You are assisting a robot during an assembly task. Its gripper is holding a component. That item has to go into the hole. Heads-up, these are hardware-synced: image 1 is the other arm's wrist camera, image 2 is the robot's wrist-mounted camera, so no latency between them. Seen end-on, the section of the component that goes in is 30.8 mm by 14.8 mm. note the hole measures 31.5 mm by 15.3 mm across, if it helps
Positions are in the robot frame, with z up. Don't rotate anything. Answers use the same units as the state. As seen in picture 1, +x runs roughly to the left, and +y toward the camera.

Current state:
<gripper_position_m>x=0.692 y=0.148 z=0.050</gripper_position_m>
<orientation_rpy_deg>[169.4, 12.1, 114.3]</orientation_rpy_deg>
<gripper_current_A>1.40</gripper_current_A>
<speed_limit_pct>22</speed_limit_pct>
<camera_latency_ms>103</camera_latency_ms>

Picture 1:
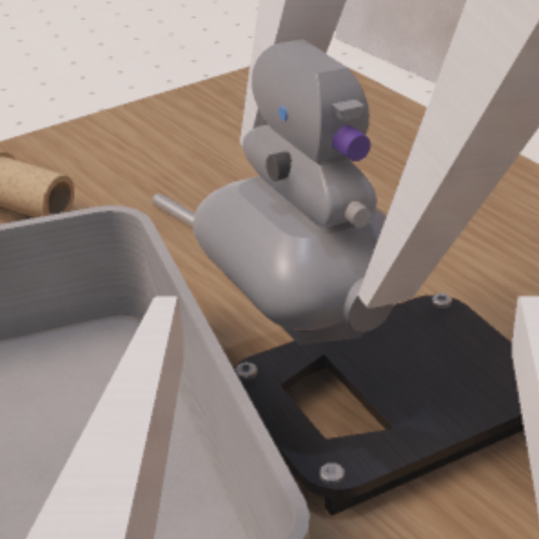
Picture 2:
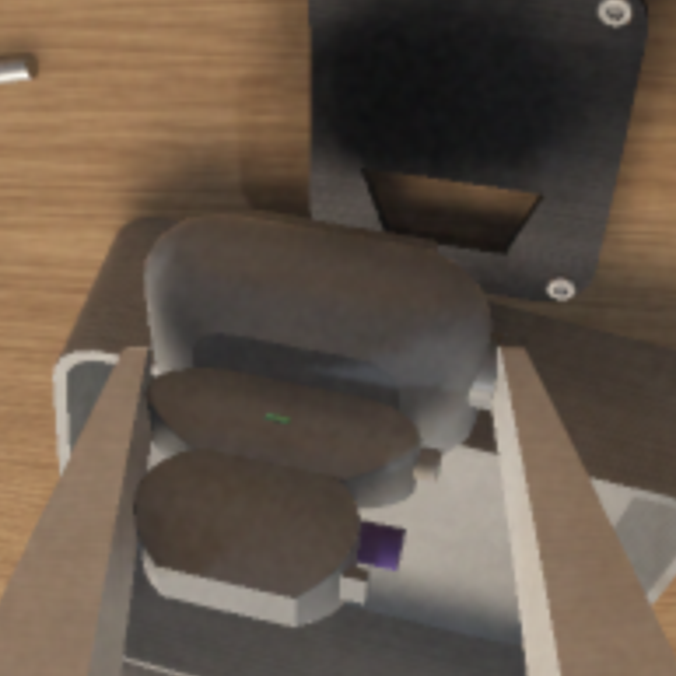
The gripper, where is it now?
x=0.692 y=0.148 z=0.050

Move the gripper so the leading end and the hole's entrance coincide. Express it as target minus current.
x=-0.005 y=0.014 z=-0.015

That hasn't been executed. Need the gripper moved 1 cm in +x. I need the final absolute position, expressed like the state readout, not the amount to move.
x=0.702 y=0.148 z=0.050
